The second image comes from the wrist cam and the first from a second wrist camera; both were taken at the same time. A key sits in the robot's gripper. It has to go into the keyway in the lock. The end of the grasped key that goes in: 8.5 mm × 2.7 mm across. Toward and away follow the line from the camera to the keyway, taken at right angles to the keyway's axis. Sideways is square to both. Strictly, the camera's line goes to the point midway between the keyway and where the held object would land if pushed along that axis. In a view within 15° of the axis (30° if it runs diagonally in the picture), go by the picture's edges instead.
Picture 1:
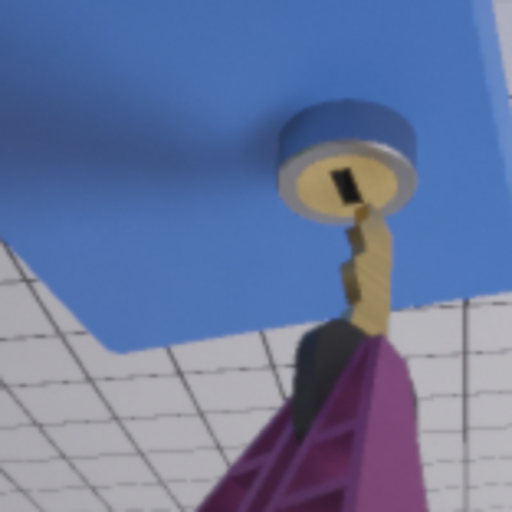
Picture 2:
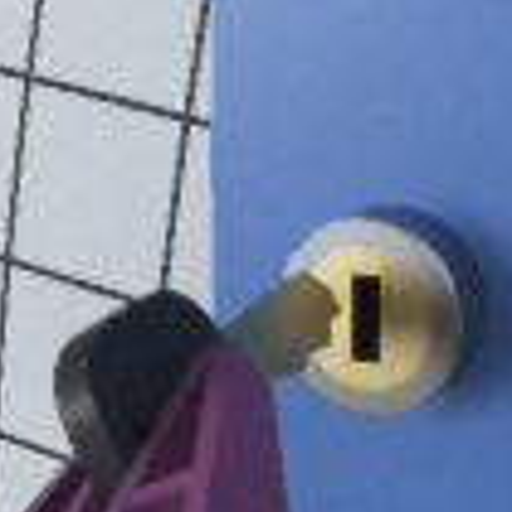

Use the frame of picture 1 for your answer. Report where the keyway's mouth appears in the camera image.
[346, 186]
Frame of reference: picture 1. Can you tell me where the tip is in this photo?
[367, 210]
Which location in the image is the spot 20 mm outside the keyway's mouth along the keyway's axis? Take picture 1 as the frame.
[347, 311]
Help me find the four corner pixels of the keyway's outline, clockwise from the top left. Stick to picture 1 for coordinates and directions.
[328, 170], [349, 166], [364, 202], [343, 206]
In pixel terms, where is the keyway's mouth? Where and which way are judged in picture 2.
[365, 318]
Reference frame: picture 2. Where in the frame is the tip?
[326, 304]
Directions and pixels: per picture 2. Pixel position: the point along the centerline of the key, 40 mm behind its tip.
[117, 466]
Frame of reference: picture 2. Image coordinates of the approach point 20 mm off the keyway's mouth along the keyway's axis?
[268, 369]
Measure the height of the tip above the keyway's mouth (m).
0.0033 m
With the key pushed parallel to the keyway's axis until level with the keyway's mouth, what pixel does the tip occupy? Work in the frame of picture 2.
[340, 297]
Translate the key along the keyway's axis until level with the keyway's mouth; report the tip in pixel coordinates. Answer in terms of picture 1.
[367, 191]
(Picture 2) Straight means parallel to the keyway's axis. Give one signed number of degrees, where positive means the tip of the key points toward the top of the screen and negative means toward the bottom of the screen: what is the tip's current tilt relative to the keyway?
6
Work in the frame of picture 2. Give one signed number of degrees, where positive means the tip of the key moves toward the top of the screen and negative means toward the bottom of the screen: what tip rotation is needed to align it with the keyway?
-6
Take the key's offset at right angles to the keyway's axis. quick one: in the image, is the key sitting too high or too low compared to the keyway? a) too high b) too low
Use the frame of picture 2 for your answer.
a
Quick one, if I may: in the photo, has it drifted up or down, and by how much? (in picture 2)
Up, 2.9 mm
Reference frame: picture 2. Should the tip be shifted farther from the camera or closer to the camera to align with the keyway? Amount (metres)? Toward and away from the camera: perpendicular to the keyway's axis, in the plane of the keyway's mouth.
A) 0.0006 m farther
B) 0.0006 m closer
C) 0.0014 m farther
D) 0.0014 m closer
D
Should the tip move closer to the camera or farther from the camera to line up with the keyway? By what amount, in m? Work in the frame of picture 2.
Closer, 0.0014 m
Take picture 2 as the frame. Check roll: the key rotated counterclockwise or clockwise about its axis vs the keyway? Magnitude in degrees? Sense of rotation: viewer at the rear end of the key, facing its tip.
Counterclockwise, 26 deg
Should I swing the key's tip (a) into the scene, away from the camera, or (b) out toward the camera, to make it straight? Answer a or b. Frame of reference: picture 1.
b
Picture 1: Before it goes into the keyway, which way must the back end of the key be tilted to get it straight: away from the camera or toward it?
The back end must be tilted 4° away from the camera.
